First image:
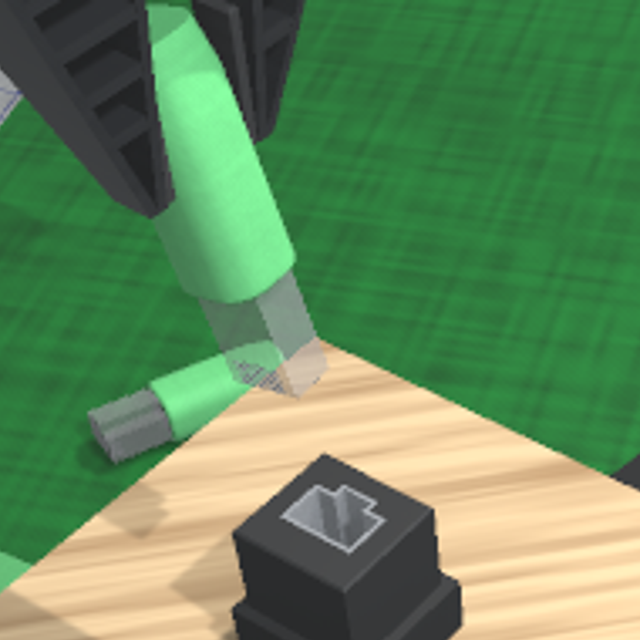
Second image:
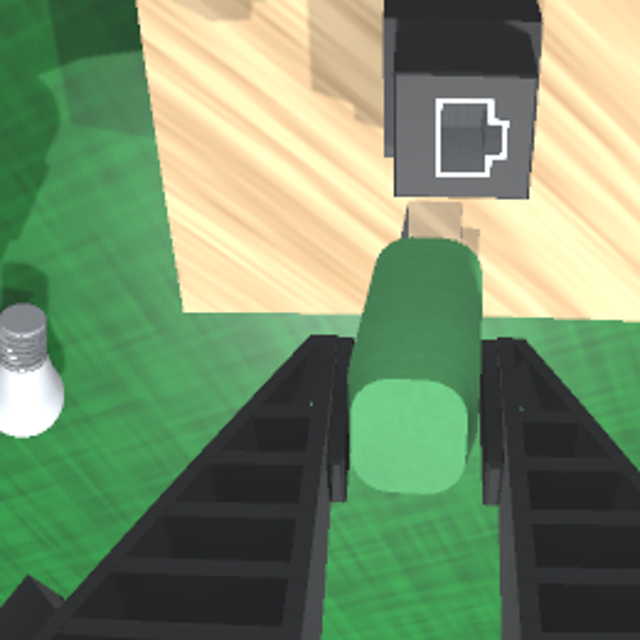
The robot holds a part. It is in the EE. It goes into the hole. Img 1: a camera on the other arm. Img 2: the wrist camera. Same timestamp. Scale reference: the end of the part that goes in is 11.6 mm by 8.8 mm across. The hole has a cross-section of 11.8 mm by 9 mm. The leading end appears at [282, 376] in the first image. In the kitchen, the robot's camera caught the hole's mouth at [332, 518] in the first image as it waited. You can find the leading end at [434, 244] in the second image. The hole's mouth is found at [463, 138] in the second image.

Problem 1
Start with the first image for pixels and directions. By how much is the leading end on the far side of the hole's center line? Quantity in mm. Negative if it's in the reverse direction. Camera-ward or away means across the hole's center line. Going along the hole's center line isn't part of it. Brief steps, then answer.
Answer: The first image: leading end at [282, 376], hole at [332, 518]
The second image: leading end at [434, 244], hole at [463, 138]
Let g be the gap along the axis, d the offset away from the first image's camera, and s the offset to the right in the first image
s ≈ -3.5 mm
In the first image it looks 18.8 mm out along the axis: 0.73 g + 0.69 d + 0.01 s = 18.8
In the second image it looks 13.0 mm out along the axis: 0.48 g - 0.59 d + 0.65 s = 13.0
Solving: g = 28.4 mm, d = -2.8 mm
=> -2.8
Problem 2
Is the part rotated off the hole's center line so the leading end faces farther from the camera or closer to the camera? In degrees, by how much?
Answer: 7° closer
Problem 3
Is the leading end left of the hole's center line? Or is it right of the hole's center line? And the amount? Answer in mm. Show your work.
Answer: Leading end at [282, 376], hole at [332, 518]
Gap along the axis ≈ 28.6 mm
Pushed straight in, it lands at [311, 535]
Its miss has a component of 24.0 px left
Scale that way ≈ 6.96 px/mm
Offset = 24.0 / 6.96 = 3.4 mm
=> 3.4 mm left
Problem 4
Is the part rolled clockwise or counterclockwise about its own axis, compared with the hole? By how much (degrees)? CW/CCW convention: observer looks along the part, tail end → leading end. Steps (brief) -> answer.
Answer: Across its leading end, its midline runs from [260, 396] to [304, 356]
Matched to the hole, that would run from [260, 396] to [304, 356]
So it's rolled about 0°
=> 0°
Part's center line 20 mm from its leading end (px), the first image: [225, 239]
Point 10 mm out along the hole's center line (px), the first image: [324, 466]
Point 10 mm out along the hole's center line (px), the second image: [465, 172]
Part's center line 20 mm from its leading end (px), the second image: [425, 311]
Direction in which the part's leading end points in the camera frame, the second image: [0.10, -0.56, 0.82]
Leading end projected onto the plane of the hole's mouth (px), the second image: [433, 136]
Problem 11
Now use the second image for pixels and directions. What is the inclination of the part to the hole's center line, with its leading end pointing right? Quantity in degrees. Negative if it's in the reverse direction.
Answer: 2
